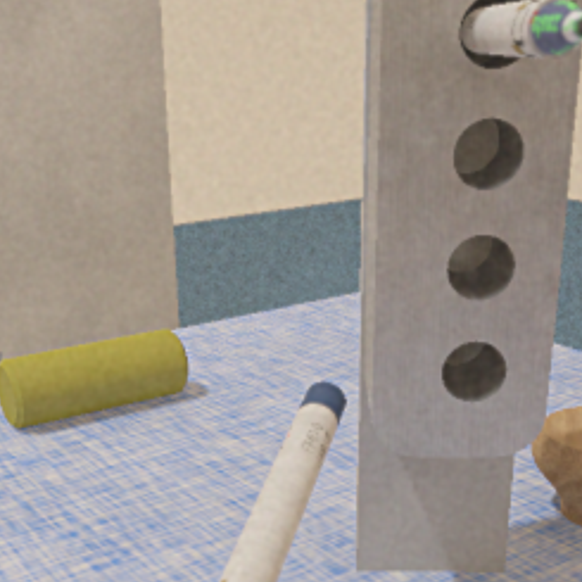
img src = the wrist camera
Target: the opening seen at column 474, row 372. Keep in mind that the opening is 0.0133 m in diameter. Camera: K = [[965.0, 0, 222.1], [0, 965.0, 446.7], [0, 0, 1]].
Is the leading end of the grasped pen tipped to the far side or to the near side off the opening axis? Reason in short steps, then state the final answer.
Leading end at [327, 396]
50 mm back along its center line: [255, 565]
If it were straight, that would be at [334, 511]
The difference has a component of 40.9 px to the far side
At about 5.86 px/mm, that's 40.9 / 5.86 = 7.0 mm
Its tail end leans asin(7.0 / 50) = 8° that way, so its leading end points to the near side
Final answer: Near side
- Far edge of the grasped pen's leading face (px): [332, 409]
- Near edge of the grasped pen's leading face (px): [322, 383]
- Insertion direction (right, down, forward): [0.08, -0.39, 0.92]
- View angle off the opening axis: 21°
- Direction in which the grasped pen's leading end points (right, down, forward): [0.31, -0.57, 0.76]
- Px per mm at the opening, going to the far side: 4.5
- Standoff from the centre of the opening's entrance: 14.9 mm
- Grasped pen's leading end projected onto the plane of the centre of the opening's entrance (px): [325, 372]
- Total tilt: 19°
